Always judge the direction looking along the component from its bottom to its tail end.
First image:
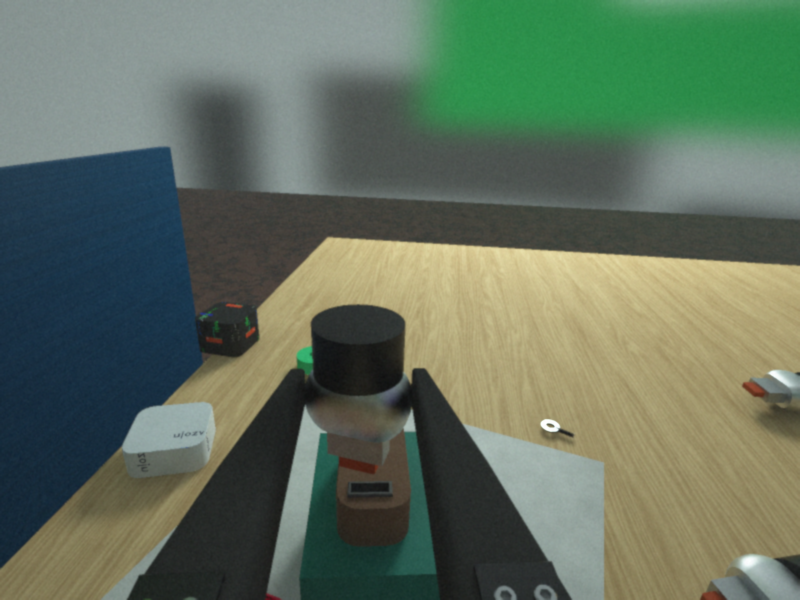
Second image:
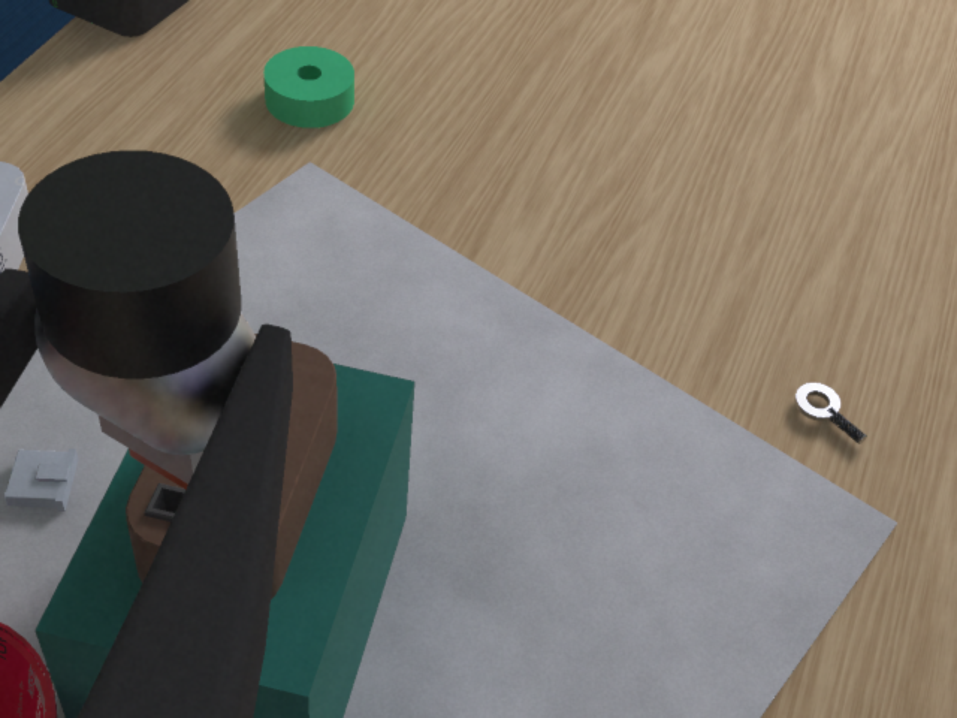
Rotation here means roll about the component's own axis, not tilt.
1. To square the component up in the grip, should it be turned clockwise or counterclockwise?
Clockwise

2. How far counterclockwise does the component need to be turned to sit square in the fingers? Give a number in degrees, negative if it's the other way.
-19.6
